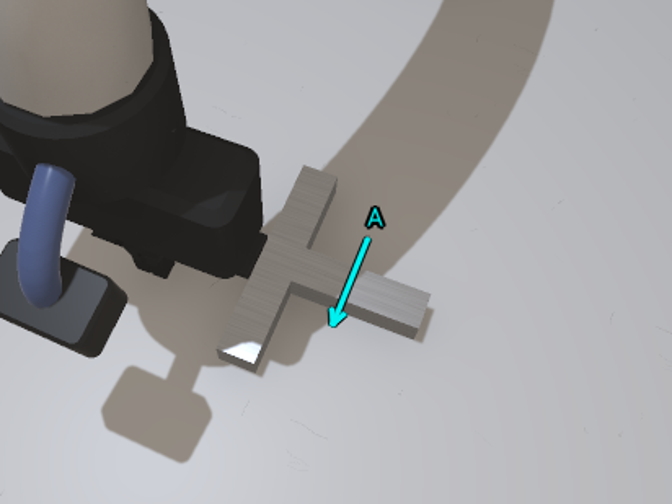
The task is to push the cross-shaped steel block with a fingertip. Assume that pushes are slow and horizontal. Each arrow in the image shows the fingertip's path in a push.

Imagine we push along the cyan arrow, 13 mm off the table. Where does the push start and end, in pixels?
From (367, 239) to (332, 324)

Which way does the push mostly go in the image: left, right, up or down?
down

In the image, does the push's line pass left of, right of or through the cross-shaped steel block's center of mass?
Right of it

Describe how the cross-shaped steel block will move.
It slides, and turns clockwise by about 25° (seen from above).
